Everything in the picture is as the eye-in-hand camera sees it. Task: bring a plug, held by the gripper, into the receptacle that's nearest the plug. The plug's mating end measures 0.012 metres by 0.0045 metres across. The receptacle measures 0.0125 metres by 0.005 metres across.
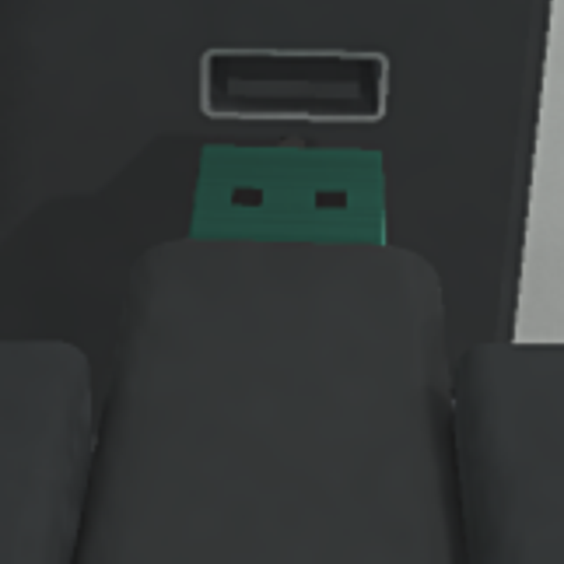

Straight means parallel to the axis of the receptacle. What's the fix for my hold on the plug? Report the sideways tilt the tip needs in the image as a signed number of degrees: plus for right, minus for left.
-2.1°
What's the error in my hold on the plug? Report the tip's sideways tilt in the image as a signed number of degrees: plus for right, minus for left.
2.1°
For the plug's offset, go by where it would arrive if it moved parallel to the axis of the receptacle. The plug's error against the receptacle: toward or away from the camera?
Away
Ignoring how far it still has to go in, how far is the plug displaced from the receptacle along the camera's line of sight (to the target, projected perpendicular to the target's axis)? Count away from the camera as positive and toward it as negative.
+1.1 mm
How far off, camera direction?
1.1 mm too far from the camera.
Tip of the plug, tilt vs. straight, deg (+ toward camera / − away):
-3.1°
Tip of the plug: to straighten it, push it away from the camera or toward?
Toward
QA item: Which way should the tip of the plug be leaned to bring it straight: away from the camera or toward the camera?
The tip should be leaned 3.1° toward the camera.
